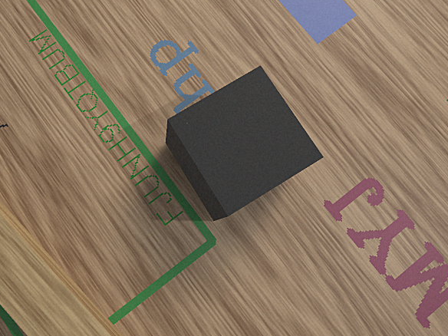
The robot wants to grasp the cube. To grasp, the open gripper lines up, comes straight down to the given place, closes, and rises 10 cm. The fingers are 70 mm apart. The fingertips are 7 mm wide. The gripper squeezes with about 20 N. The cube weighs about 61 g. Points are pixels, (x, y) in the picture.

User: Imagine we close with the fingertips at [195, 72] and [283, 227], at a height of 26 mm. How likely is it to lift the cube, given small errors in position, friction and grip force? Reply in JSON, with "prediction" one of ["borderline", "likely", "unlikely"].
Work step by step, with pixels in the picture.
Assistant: Way in: clear.
The fingers overlap it by 15 mm from their tips.
Width at the pads: 40 mm
Once gripped, the pads press on it head-on.
Weight: about 61 g
Center of mass: [235, 149], 0 mm horizontally from the middle of where it's gripped
The pads can hold that.
Answer: {"prediction": "likely"}
